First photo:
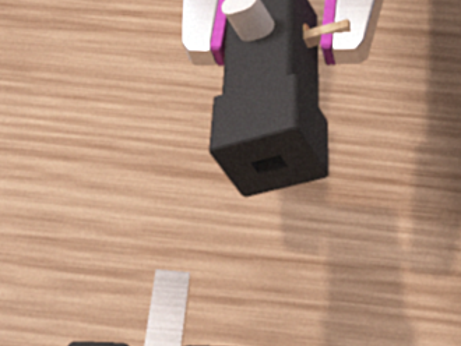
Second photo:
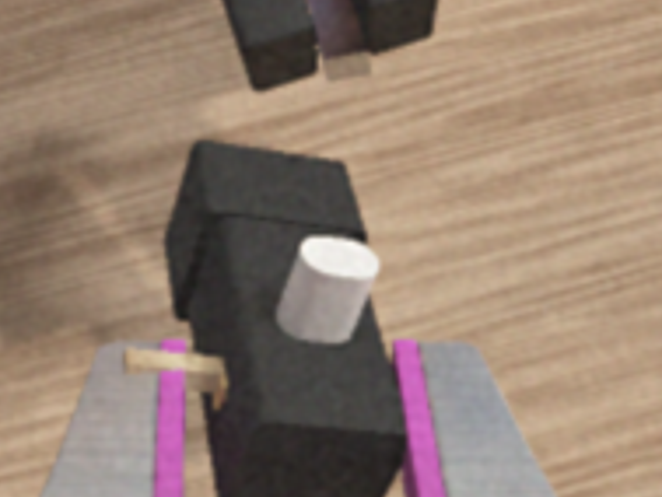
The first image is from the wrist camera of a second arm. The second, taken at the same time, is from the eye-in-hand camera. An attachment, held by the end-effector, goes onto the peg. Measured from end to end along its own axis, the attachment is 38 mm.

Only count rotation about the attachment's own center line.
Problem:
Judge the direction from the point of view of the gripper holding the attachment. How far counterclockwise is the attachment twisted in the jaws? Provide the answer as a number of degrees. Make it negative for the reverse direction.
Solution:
-15
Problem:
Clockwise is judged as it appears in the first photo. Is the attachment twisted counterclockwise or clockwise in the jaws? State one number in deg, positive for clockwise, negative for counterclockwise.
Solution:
-15
